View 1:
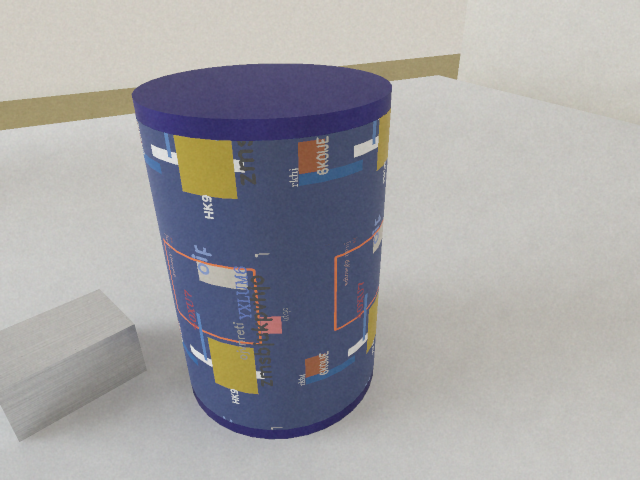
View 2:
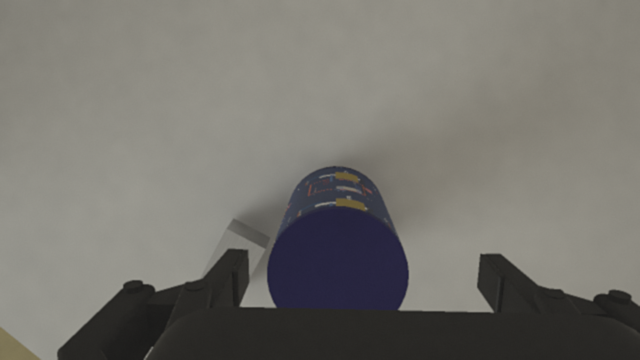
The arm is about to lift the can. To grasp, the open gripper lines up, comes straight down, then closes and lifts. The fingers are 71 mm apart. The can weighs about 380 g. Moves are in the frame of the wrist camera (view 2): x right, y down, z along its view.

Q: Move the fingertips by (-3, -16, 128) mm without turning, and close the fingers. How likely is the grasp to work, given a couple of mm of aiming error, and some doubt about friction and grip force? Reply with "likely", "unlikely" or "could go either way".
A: unlikely
